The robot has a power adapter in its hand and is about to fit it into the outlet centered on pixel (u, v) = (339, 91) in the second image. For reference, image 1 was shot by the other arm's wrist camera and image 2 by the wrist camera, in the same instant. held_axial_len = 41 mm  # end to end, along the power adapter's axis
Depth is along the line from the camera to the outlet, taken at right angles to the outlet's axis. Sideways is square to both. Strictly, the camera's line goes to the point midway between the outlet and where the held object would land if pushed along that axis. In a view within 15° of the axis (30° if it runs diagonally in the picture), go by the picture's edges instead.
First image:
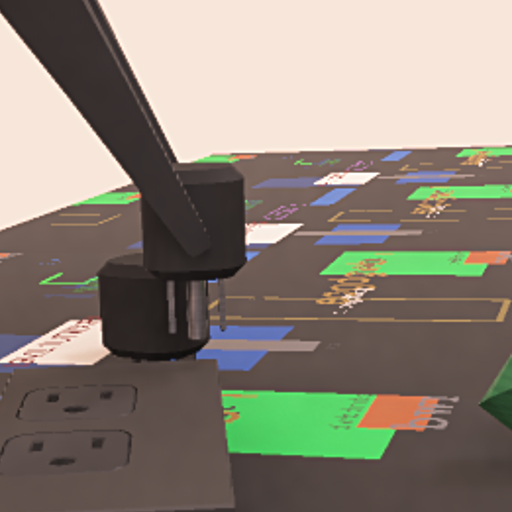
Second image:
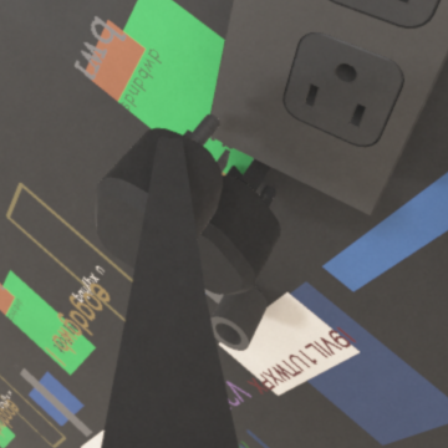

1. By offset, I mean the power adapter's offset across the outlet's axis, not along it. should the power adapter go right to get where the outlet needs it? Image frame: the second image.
yes
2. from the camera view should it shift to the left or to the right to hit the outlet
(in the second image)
to the right
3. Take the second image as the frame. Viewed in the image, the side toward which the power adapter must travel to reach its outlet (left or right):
Right
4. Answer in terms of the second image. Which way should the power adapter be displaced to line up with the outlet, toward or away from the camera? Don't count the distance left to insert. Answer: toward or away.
toward
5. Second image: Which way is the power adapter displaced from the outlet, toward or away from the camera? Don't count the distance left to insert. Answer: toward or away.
away
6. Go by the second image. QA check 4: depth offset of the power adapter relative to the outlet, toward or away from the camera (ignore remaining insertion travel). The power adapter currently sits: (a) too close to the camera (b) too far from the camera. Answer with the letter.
b
